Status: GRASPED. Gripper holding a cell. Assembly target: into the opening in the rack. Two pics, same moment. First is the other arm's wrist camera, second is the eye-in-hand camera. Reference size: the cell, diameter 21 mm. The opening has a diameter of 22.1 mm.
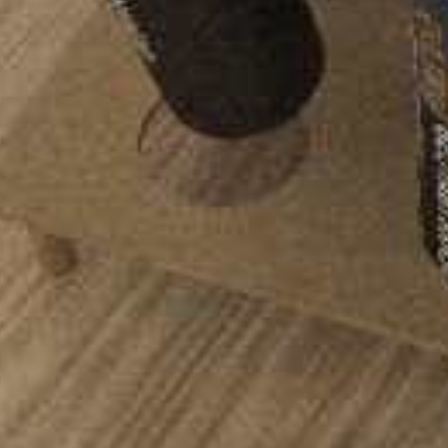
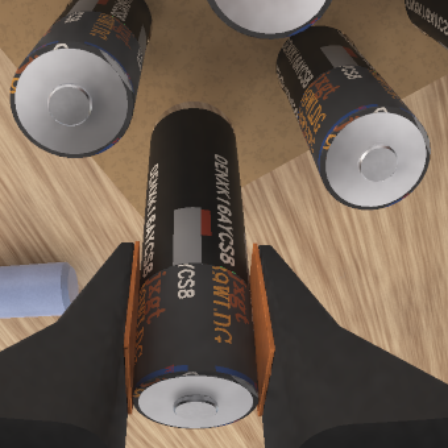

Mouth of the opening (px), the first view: (224, 136)
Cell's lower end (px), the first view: (243, 67)
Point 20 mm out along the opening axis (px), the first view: (206, 36)
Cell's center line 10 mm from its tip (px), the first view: (222, 23)
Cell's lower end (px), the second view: (193, 142)
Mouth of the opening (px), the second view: (193, 139)
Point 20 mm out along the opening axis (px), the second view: (194, 176)
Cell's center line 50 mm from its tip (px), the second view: (195, 307)
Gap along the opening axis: 10.6 mm
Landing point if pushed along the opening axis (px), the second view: (192, 124)
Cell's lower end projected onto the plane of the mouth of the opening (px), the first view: (251, 119)

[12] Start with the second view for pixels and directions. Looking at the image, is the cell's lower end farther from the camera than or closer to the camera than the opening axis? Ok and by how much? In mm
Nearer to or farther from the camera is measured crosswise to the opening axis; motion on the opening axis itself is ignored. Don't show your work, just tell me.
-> Closer, 4.3 mm

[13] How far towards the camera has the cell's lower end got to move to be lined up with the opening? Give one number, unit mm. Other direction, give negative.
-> -4.3

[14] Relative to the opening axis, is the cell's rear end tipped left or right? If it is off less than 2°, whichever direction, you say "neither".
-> neither

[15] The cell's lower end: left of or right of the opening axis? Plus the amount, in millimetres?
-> 0.0 mm

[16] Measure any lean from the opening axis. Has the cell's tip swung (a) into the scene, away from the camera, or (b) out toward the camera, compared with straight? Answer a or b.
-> b

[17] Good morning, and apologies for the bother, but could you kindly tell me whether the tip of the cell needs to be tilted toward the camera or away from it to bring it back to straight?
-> Away

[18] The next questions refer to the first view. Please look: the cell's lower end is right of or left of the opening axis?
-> Right

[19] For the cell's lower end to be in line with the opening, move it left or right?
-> Left

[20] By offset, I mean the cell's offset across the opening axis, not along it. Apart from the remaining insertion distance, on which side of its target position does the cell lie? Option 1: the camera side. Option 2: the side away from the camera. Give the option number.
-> 2

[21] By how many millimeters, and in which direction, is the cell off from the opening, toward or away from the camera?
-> 2.0 mm away from the camera
